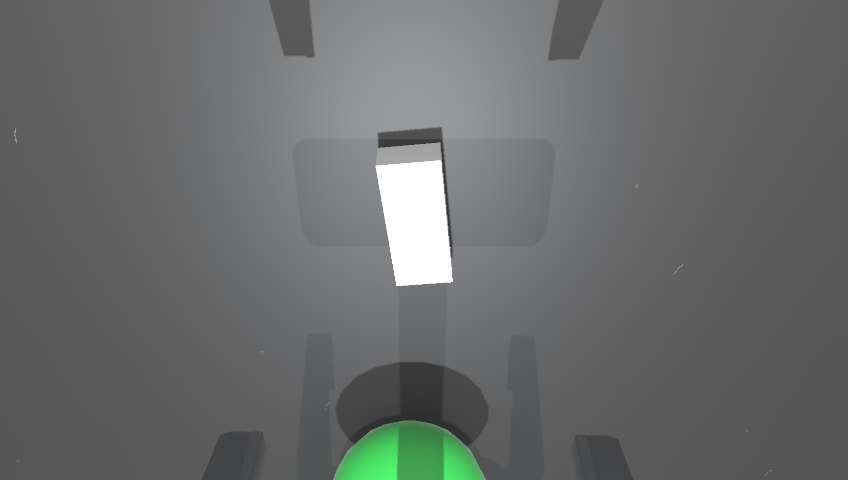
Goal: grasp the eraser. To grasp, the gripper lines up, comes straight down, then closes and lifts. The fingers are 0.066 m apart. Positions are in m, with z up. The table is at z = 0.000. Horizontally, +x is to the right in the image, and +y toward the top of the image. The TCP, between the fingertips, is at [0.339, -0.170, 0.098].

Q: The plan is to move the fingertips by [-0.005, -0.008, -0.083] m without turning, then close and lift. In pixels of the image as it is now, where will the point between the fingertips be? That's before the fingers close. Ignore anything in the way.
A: [408, 235]

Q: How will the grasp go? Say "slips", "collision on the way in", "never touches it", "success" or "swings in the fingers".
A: never touches it
